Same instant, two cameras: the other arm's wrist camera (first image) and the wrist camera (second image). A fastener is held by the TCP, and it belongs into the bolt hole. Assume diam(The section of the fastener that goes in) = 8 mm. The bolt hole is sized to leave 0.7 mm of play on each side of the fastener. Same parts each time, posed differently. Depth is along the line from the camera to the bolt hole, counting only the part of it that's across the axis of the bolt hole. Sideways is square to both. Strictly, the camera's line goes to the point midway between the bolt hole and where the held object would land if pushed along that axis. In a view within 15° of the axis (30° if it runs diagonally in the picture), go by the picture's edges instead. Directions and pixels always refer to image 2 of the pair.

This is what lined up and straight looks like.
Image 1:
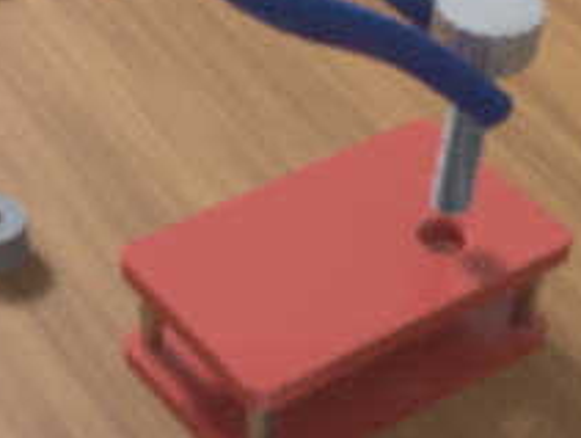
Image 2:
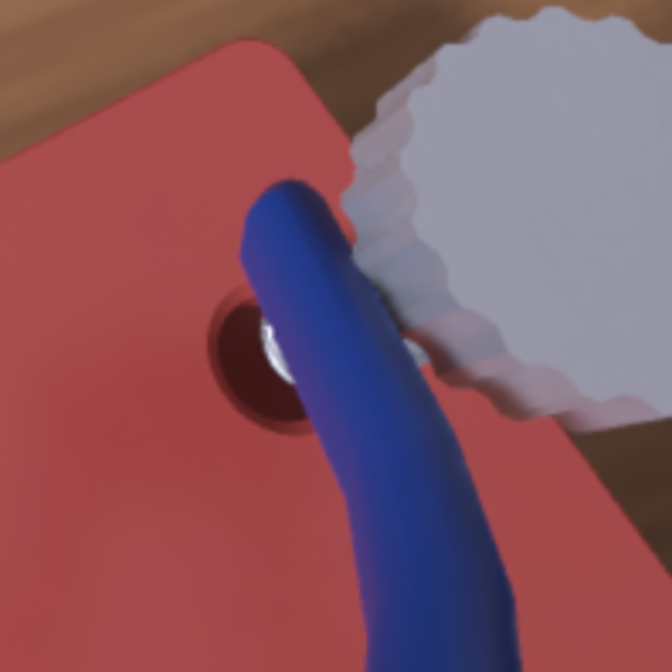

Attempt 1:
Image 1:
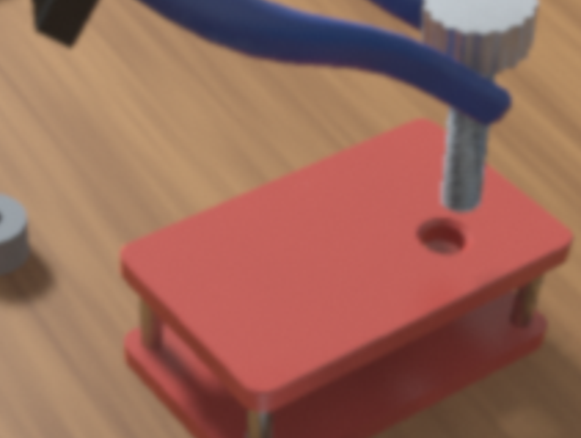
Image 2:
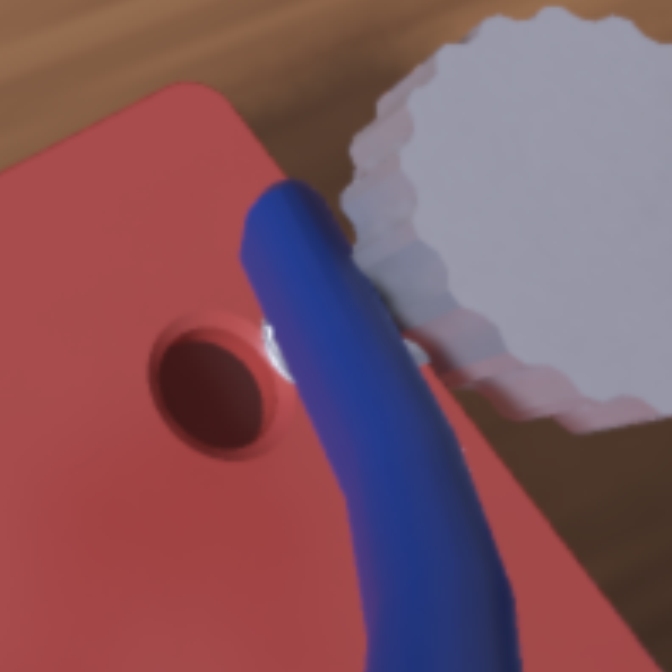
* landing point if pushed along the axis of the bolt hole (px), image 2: (270, 377)

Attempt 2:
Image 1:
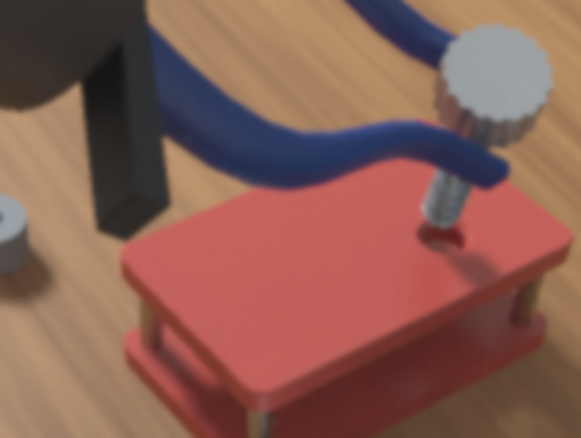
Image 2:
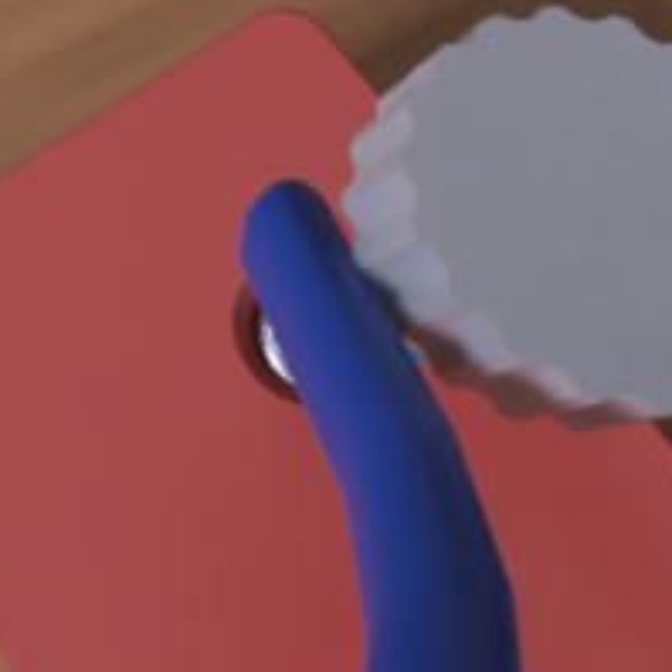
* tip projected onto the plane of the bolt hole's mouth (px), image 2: (315, 351)

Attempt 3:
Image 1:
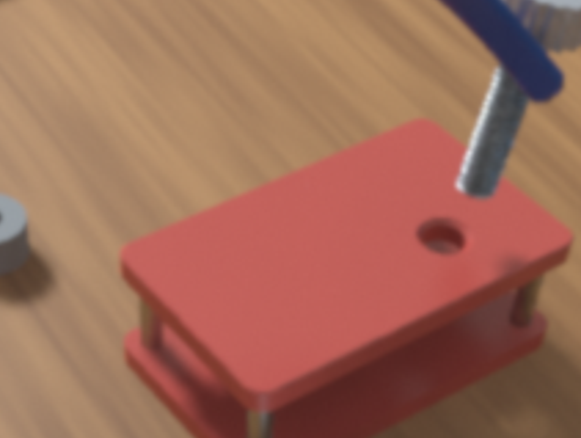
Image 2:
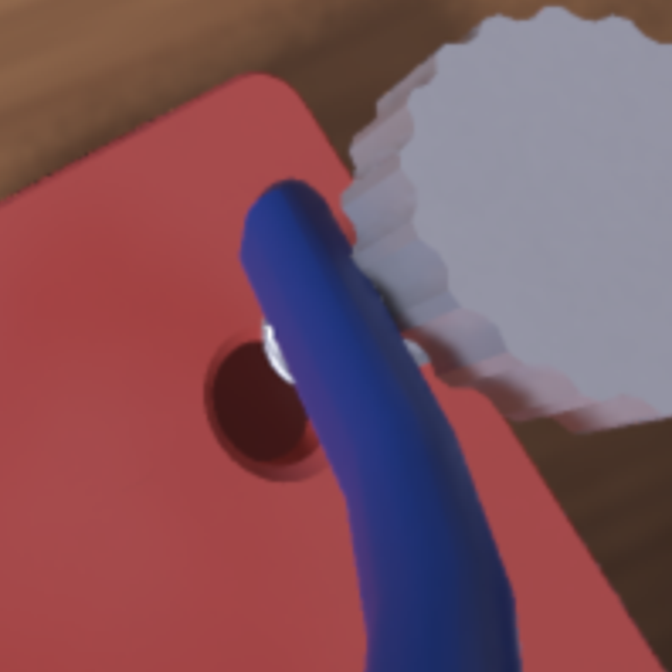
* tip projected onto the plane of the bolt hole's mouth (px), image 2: (261, 339)
